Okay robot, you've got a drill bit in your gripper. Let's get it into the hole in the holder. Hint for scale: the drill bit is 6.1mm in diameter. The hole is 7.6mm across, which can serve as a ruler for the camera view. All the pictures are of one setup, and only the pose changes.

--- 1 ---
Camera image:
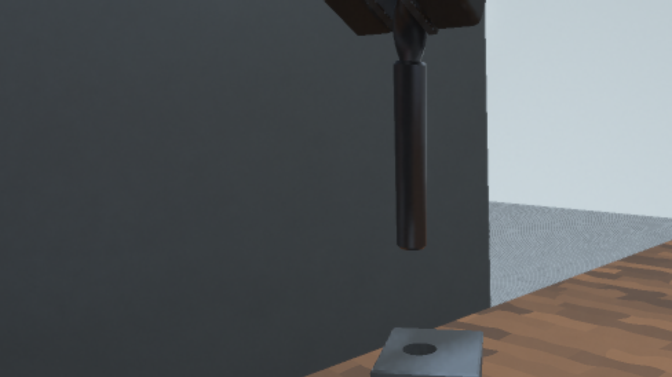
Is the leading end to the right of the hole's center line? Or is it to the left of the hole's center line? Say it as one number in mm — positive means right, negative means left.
-1
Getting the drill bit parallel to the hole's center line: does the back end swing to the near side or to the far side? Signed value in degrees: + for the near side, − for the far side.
-3
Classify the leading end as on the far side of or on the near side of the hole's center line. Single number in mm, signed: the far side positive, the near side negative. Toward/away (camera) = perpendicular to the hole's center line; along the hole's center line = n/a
0

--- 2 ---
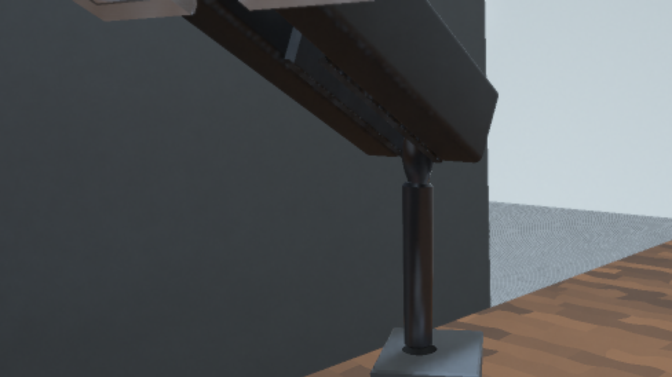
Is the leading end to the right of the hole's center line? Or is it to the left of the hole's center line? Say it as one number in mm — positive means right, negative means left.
0
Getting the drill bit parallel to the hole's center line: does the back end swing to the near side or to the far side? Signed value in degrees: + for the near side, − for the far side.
0
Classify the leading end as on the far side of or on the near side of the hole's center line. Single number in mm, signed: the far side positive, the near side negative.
-1
